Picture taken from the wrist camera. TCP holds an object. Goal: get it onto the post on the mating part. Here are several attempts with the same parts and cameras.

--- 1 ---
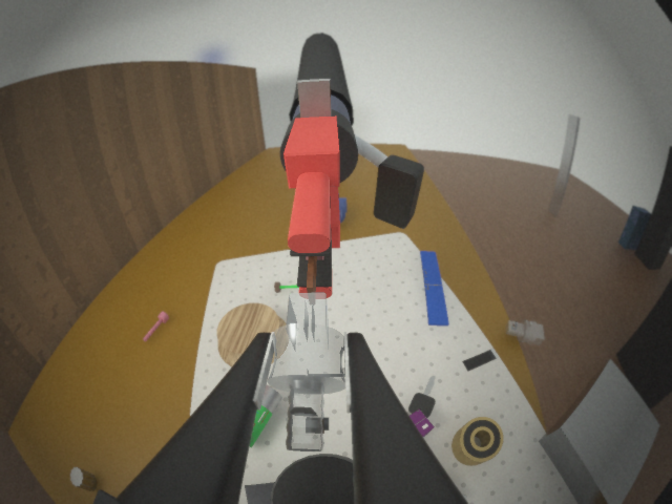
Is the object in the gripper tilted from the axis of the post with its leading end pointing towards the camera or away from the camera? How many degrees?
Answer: 0°
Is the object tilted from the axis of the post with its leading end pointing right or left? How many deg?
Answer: 0°
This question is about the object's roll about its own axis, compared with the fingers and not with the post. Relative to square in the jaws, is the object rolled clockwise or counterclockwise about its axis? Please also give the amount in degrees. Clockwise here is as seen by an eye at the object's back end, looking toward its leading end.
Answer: 0°
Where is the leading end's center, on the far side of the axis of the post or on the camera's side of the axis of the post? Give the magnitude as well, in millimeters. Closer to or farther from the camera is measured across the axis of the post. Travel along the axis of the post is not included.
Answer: 0.0 mm
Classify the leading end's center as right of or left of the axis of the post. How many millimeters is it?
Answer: 0.0 mm
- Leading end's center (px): x=310, y=309
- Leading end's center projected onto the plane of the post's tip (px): x=311, y=296
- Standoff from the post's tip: 5.7 mm

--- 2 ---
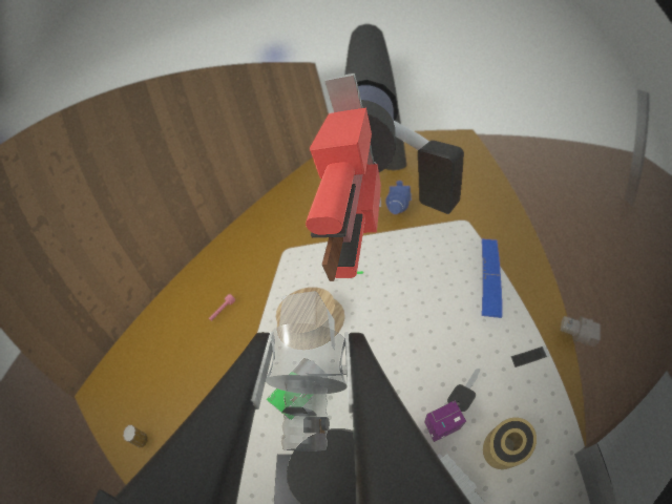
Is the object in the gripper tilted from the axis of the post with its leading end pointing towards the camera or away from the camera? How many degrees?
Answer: 5° away
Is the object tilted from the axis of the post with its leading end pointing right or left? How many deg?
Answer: 11° left
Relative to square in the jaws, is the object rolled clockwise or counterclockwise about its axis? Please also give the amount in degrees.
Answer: 14° counterclockwise
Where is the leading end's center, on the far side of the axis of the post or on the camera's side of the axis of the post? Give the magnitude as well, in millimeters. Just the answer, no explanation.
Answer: 5.9 mm to the camera's side
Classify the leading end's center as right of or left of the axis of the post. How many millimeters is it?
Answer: 3.7 mm left
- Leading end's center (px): x=310, y=309
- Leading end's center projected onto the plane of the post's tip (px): x=321, y=264
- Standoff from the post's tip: 22.3 mm
